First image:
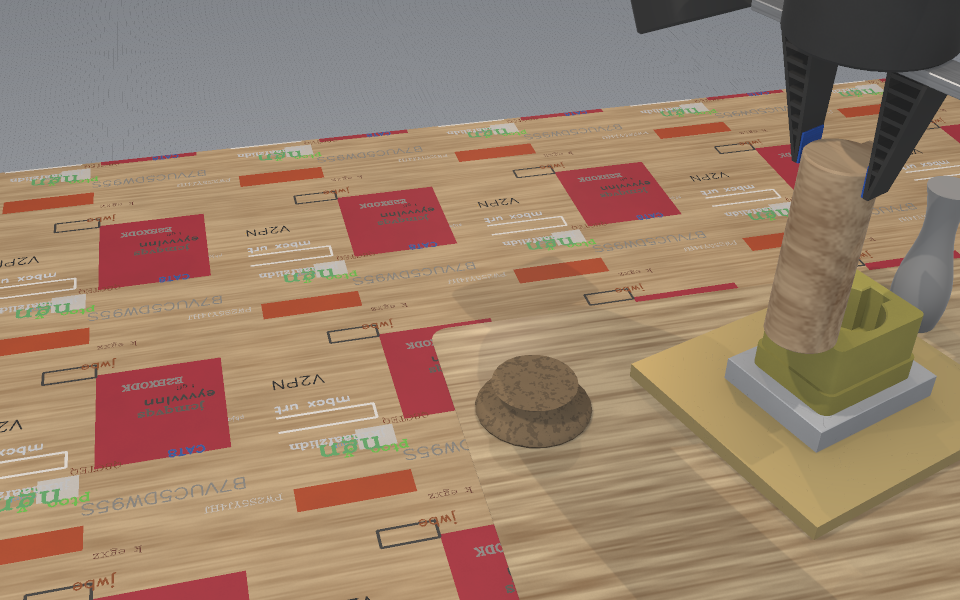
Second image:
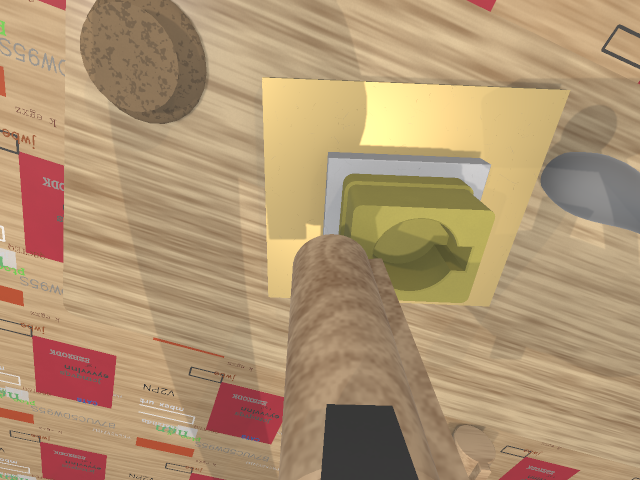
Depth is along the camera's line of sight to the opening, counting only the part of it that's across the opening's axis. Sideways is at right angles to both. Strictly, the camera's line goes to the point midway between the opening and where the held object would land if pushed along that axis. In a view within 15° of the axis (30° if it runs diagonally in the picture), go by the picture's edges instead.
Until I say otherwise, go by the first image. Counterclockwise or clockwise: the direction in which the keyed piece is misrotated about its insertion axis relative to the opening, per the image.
counterclockwise
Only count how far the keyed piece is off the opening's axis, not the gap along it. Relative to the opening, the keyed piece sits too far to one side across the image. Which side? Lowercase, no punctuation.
left
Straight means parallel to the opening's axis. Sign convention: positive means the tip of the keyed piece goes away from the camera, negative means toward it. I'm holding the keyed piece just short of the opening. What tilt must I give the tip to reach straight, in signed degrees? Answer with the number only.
2
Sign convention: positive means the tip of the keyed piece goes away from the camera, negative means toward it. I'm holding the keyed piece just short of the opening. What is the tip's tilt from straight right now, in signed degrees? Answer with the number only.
-2
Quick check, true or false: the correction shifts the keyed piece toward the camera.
False
